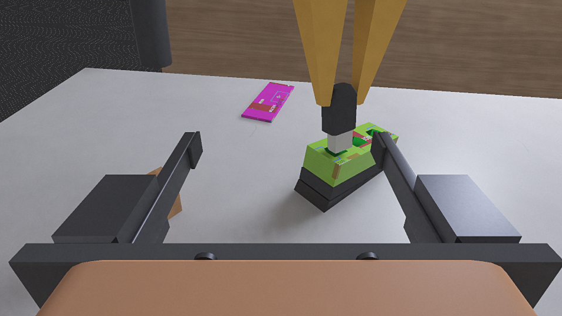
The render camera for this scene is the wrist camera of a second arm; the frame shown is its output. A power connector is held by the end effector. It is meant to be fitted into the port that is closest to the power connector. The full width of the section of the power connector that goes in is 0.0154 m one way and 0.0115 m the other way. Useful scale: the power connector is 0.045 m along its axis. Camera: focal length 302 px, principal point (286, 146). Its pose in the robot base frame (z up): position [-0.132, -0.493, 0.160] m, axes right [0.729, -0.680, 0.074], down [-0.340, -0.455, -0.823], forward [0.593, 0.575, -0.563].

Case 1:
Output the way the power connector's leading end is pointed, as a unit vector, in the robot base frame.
[0.01, -0.19, -0.98]
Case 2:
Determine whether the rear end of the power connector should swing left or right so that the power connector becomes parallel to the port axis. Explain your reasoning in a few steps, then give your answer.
Leading end at (338, 147)
30 mm back along its center line: (339, 107)
If it were straight, that would be at (349, 108)
The difference has a component of 10.0 px left
At about 1.53 px/mm, that's 10.0 / 1.53 = 6.5 mm
Its rear end leans asin(6.5 / 30) = 13° that way, so its leading end points right
Final answer: Right
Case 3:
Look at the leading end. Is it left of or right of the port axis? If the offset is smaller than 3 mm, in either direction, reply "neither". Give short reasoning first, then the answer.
Leading end at (338, 147), port at (335, 150)
Gap along the axis ≈ 3.3 mm
Pushed straight in, it lands at (337, 151)
Its miss has a component of 2.5 px right
Scale that way ≈ 1.41 px/mm
Offset = 2.5 / 1.41 = 1.8 mm
Final answer: neither
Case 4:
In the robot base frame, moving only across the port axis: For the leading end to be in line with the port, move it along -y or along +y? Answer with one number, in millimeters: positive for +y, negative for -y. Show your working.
Move right ≈ -1.8 mm, along [0.51, -0.86, -0.05]
Move farther from the camera ≈ 1.1 mm, along [0.85, 0.51, -0.09]
y: -1.8 × -0.86 + 1.1 × 0.51 = 2.1 mm
Final answer: 2.1
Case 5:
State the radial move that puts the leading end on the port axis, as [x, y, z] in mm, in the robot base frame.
[0.0, 2.1, 0.0]
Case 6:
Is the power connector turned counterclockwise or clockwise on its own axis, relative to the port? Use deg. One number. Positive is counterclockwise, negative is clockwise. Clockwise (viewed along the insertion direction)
-11
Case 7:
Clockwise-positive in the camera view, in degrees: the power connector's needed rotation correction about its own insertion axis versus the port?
-11°
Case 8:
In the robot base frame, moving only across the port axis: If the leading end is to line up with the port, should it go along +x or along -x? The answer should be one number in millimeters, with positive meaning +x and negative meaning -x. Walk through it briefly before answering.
Move right ≈ -1.8 mm, along [0.51, -0.86, -0.05]
Move farther from the camera ≈ 1.1 mm, along [0.85, 0.51, -0.09]
x: -1.8 × 0.51 + 1.1 × 0.85 = 0.0 mm
Final answer: 0.0
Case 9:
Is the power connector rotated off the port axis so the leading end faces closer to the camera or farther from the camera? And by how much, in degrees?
0 degrees
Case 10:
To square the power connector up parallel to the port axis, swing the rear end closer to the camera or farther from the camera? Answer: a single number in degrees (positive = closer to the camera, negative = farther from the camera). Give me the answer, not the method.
0
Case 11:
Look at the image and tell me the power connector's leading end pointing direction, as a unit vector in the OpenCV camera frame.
[0.06, 0.89, 0.45]
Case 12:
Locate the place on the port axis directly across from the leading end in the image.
(336, 146)
